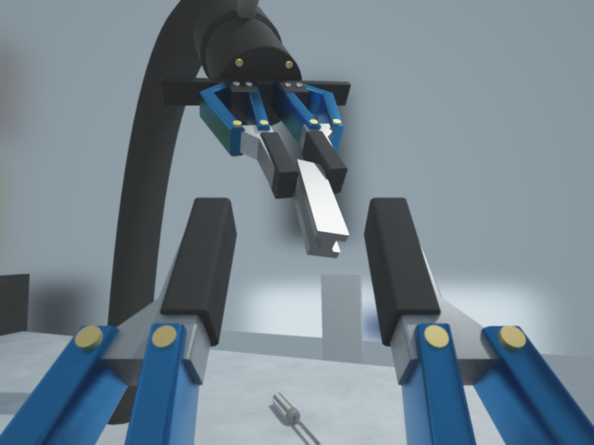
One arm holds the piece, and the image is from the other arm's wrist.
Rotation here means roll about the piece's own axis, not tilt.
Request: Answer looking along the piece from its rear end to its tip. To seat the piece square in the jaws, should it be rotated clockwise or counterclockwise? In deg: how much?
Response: Clockwise, 10°

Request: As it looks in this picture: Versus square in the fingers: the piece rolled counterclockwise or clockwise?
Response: Clockwise

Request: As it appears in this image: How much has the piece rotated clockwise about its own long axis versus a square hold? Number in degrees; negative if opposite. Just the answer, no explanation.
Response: 10

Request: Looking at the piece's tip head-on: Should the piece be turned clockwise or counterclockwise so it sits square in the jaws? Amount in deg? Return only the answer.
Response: Counterclockwise, 10°
